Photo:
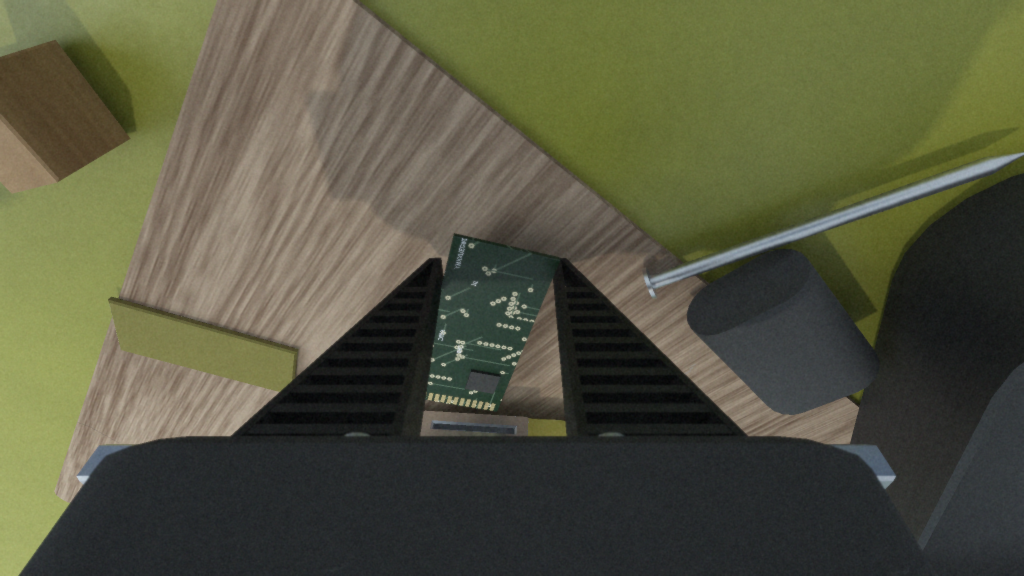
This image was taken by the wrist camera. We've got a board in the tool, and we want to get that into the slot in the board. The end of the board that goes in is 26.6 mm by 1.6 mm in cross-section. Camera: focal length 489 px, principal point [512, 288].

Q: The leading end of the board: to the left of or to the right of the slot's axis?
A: left
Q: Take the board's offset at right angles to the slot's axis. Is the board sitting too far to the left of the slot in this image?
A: Yes
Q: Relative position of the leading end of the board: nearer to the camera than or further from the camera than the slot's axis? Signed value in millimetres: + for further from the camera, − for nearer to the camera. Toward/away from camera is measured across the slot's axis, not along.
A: 3.3
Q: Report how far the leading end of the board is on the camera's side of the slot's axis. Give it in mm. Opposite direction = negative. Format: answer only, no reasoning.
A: -3.3
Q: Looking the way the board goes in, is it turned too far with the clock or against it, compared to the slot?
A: Against it
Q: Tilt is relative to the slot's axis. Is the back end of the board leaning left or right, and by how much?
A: Right, 15°
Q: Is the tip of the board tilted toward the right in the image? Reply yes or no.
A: no
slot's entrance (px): [473, 427]
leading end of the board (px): [456, 403]
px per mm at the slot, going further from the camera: 2.6
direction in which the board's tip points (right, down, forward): [-0.27, 0.75, 0.61]
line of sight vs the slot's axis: 35°
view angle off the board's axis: 38°
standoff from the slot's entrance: 9.4 mm
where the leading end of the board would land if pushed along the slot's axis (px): [458, 420]
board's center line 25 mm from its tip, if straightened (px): [450, 349]
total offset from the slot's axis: 5.7 mm
